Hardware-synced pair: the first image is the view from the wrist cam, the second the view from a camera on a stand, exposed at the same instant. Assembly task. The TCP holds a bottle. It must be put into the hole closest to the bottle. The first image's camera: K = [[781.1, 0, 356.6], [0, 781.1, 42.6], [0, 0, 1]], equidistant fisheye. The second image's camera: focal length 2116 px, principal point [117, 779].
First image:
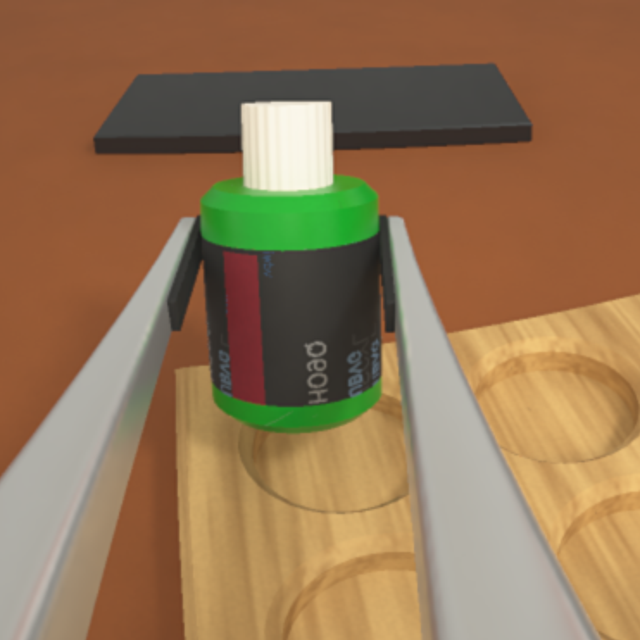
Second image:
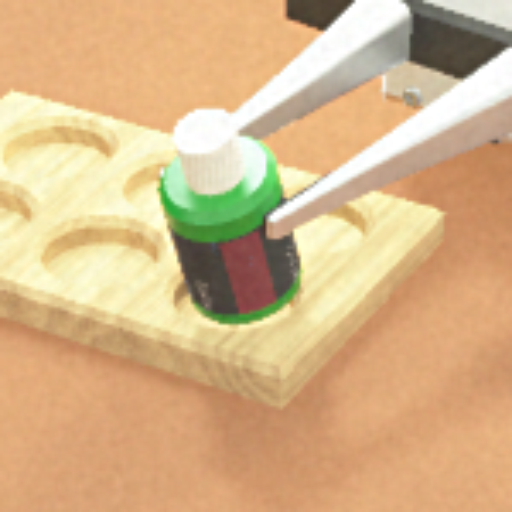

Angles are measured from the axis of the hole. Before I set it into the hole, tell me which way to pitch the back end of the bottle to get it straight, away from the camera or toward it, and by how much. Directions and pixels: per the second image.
Away from the camera by 14°
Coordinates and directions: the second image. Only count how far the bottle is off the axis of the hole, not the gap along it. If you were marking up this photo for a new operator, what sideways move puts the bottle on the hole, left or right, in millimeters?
Left, 3.2 mm
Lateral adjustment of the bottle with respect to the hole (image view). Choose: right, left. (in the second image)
Left
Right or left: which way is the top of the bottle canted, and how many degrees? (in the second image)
Left, 12 degrees
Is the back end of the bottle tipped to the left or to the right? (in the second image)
left
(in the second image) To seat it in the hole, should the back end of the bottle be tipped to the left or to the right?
right
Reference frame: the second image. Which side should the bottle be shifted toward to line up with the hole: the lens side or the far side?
the far side
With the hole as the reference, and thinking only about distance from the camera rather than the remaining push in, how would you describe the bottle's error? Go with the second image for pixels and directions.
Closer to the camera than the target
